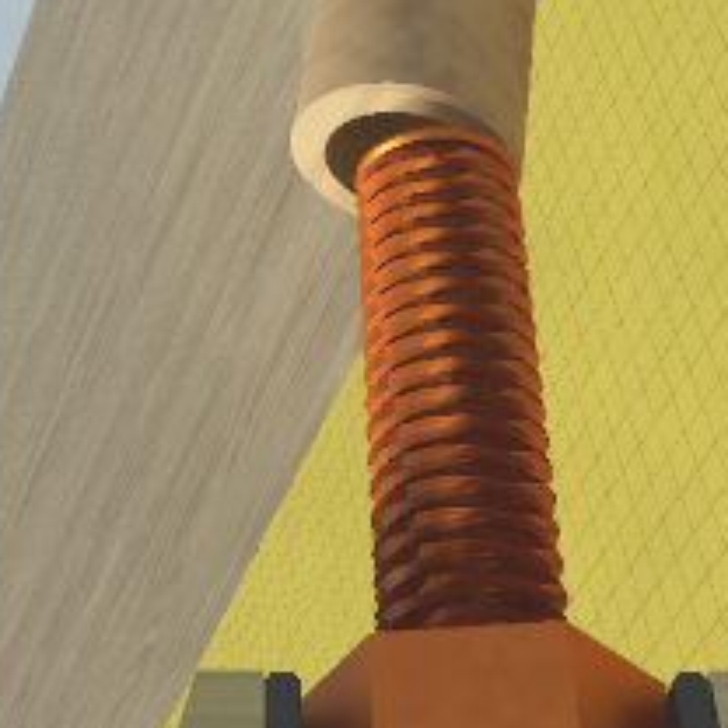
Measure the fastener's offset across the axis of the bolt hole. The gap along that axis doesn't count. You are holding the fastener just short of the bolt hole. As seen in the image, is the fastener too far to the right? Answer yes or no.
Yes
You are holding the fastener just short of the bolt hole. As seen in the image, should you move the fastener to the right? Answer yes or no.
No
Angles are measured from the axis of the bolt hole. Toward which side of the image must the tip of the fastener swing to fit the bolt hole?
Right
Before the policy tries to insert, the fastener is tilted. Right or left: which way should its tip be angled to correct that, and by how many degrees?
Right, 10 degrees
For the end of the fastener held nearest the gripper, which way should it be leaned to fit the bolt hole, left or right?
left
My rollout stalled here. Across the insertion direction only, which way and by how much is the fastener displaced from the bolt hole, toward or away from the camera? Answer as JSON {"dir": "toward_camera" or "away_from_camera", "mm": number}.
{"dir": "toward_camera", "mm": 2.2}
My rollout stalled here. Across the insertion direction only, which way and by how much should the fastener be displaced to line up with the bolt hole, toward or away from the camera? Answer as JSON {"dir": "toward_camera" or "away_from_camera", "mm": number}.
{"dir": "away_from_camera", "mm": 2.2}
